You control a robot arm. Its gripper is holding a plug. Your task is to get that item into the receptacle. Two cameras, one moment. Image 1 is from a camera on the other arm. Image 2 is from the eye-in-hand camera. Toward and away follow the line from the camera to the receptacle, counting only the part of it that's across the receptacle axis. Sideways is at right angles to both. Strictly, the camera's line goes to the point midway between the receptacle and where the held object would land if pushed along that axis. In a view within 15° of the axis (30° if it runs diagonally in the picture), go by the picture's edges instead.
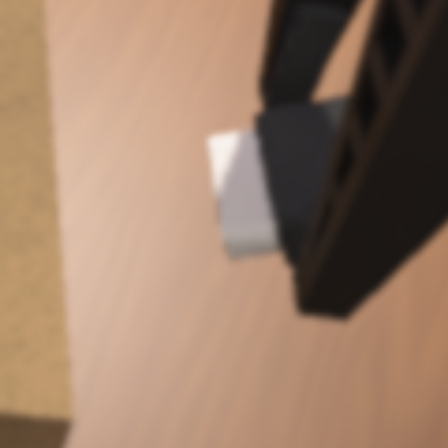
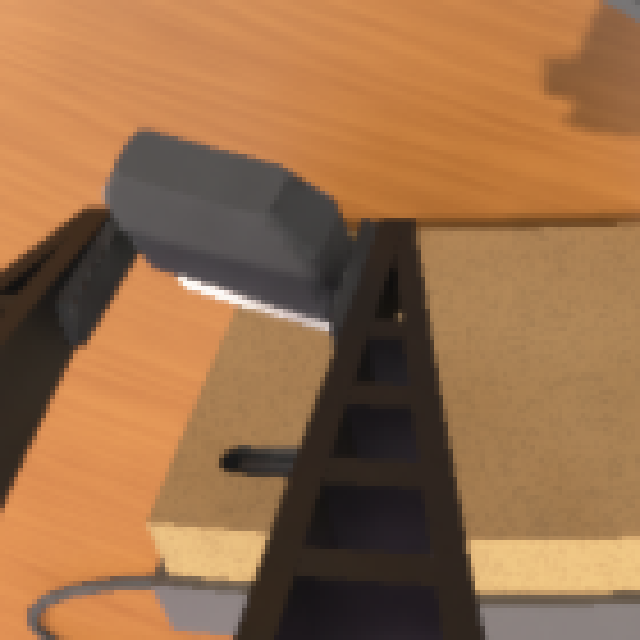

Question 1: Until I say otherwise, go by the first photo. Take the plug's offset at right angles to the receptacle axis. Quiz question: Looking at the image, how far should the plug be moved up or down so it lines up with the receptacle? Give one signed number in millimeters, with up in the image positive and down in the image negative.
+1.8 mm

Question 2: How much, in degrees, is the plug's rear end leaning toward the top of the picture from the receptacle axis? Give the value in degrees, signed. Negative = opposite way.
+17.0

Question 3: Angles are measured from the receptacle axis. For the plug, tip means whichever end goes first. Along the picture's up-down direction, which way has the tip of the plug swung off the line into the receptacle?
Downward
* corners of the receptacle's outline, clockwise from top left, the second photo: (227, 444), (408, 451), (403, 482), (216, 473)

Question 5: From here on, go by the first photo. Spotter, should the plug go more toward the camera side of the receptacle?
Yes

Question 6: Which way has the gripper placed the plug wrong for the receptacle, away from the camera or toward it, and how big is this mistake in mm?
Away from the camera, 4.7 mm.
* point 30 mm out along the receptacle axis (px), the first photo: (266, 187)
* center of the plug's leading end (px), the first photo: (217, 196)

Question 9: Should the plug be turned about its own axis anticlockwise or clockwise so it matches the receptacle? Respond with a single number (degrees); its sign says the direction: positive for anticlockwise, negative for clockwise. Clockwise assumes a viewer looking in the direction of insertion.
+16.4

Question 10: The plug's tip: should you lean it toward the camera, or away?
toward

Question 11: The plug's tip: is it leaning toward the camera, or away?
away
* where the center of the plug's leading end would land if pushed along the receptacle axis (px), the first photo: (27, 177)
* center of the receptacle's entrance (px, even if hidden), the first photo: (34, 163)
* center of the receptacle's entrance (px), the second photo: (311, 463)

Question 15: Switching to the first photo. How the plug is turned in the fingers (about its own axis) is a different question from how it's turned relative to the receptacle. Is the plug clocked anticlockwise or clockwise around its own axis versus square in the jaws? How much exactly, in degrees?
15.5° clockwise
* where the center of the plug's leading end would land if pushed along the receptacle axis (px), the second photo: (305, 439)
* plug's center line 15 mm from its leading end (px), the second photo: (231, 229)
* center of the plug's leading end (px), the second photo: (268, 292)
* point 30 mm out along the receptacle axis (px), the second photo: (265, 283)
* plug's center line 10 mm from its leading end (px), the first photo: (295, 182)
